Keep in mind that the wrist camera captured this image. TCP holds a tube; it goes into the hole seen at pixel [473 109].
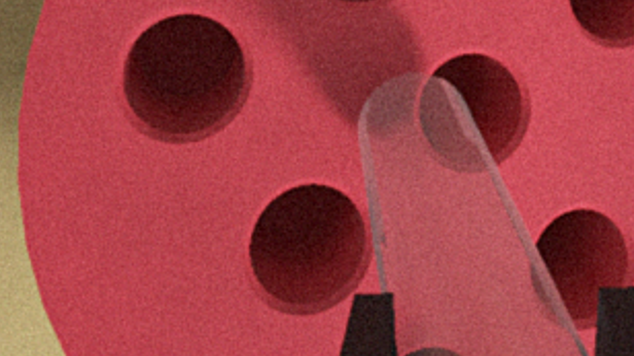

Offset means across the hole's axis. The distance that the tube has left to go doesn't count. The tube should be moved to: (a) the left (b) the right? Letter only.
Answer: b
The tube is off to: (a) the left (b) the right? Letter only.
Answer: a
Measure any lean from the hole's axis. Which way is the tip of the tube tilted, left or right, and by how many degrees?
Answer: Right, 6.5 degrees
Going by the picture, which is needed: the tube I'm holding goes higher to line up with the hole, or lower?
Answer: higher
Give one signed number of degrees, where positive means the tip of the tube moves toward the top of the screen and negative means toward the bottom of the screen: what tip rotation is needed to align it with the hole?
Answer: -10.9
